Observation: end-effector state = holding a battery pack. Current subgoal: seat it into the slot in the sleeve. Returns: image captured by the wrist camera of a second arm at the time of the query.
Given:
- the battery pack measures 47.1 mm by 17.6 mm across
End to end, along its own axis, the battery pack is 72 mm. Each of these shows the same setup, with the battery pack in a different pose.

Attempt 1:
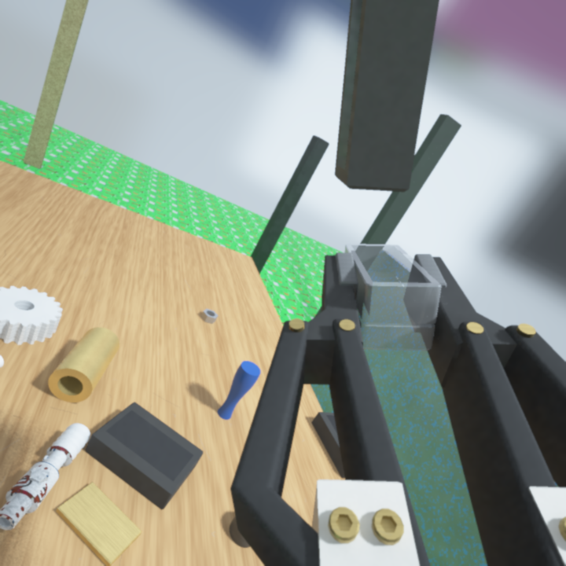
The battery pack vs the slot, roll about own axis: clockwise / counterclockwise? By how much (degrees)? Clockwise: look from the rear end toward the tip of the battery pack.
1 deg clockwise
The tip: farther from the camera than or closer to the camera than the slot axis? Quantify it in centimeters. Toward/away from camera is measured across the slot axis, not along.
0.70 cm closer
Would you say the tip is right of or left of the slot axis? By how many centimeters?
0.97 cm left
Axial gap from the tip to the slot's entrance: 2.89 cm

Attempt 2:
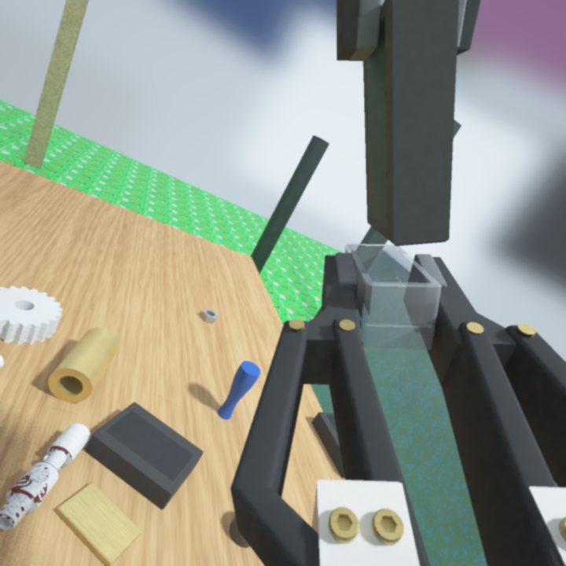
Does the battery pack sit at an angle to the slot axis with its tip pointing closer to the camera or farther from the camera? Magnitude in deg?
1 deg closer
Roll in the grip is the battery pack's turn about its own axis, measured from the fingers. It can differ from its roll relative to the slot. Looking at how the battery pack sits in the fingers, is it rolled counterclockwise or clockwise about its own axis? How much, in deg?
0 deg
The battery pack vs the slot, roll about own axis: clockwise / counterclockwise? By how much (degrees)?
0 deg
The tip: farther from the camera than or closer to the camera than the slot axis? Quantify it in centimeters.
0.54 cm farther
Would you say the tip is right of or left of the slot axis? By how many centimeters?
0.48 cm right
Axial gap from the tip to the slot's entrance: 1.03 cm

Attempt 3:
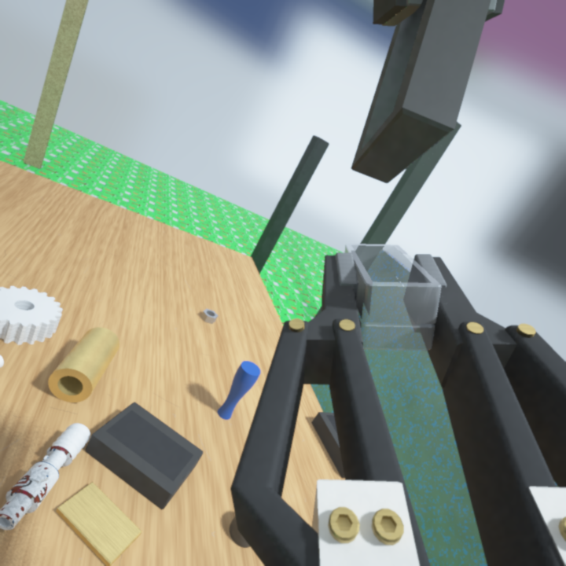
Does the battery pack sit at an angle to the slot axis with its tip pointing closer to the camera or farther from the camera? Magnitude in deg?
31 deg closer
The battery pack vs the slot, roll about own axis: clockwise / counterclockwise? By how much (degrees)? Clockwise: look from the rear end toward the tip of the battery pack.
6 deg counterclockwise
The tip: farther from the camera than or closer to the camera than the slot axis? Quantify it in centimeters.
0.62 cm farther
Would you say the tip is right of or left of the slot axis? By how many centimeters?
0.11 cm left
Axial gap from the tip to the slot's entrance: 3.84 cm

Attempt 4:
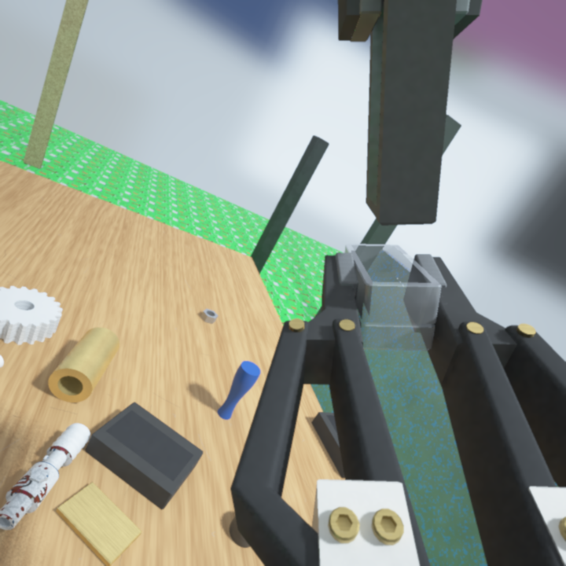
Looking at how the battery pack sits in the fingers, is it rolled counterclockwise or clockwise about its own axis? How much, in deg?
5 deg clockwise
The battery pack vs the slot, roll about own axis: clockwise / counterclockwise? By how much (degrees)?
5 deg clockwise
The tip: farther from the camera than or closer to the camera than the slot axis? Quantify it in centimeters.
0.55 cm farther
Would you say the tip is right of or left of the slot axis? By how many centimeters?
0.17 cm right
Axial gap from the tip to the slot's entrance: 1.73 cm

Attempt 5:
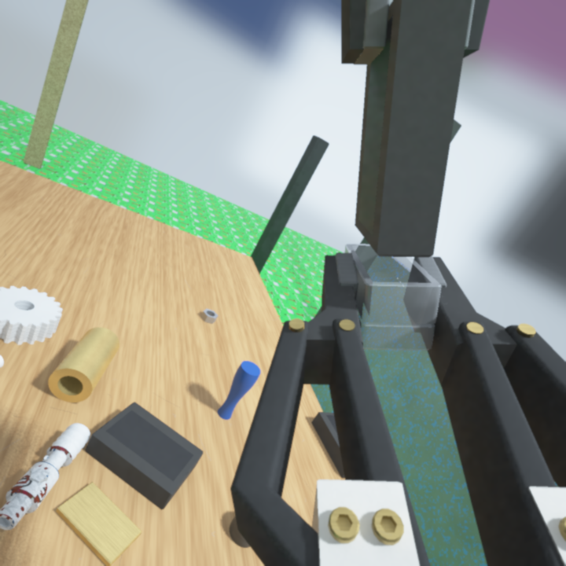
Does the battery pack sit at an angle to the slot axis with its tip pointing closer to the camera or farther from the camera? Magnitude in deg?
0 deg
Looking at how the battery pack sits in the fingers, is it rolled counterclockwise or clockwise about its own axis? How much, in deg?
0 deg
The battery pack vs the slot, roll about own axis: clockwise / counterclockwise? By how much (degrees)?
0 deg
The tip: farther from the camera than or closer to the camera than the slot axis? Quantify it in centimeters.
0.00 cm
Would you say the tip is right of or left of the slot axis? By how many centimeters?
0.00 cm
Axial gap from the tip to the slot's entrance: 0.80 cm

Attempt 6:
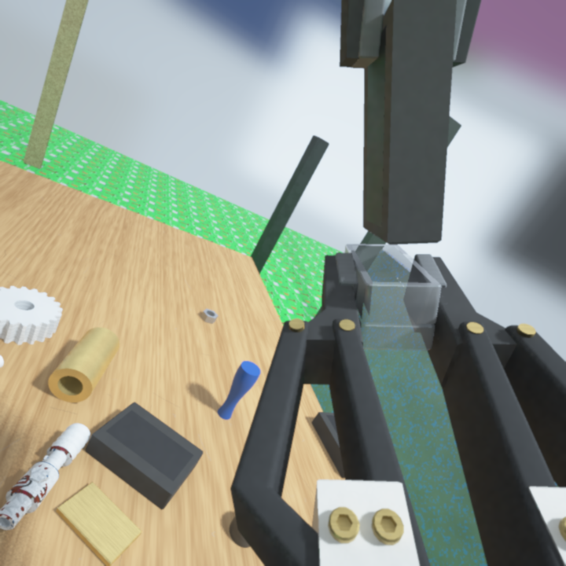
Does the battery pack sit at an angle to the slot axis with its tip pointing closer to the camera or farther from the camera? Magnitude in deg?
4 deg closer
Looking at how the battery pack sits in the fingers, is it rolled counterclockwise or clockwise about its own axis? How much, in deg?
0 deg
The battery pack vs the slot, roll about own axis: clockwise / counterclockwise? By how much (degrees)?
0 deg
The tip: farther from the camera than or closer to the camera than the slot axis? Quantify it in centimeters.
0.78 cm farther
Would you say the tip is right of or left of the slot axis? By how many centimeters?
0.29 cm right
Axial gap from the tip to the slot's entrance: 0.86 cm
